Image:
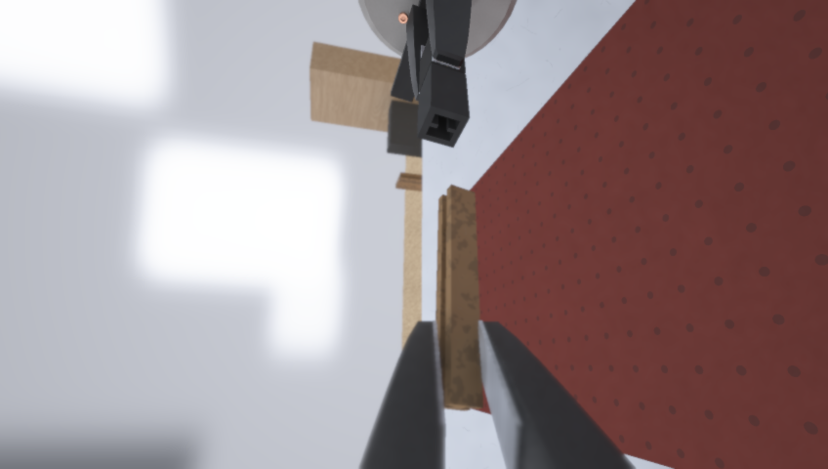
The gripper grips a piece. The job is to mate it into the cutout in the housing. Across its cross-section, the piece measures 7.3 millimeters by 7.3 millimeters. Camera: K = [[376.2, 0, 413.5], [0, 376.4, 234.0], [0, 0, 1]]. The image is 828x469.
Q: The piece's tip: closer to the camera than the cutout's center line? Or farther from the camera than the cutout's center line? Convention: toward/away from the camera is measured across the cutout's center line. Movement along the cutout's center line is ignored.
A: Farther
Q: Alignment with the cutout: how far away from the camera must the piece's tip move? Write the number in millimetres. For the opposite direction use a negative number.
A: -1.4
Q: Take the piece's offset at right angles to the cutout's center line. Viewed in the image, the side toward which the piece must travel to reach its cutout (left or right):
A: Left
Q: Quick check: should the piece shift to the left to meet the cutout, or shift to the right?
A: It should shift to the left.
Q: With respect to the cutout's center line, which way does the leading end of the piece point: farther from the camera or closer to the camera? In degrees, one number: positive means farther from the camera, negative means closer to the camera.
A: -4
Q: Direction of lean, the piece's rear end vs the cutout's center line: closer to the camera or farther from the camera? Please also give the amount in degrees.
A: 4 deg farther
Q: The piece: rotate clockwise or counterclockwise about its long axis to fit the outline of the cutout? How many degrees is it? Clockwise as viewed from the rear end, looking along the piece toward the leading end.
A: 6 deg counterclockwise
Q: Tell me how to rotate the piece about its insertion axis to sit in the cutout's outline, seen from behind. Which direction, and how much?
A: Counterclockwise, 6 degrees
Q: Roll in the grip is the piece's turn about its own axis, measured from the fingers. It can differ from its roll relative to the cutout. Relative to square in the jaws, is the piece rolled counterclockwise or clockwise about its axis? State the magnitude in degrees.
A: 26 deg clockwise
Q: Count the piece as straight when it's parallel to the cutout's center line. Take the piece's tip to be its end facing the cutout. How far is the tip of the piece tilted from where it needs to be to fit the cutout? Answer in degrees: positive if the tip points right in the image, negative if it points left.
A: +2°
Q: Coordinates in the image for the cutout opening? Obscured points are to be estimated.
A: [442, 128]
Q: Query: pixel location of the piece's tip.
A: [456, 195]
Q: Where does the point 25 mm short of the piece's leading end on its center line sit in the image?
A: [457, 278]
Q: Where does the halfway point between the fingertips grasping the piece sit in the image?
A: [456, 341]
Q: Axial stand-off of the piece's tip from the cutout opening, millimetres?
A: 27.1 mm
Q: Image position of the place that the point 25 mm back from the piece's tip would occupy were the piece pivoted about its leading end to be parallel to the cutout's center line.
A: [460, 275]
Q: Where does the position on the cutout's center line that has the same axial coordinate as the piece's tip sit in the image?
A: [444, 192]
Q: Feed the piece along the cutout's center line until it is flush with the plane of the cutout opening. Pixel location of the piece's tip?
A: [453, 130]
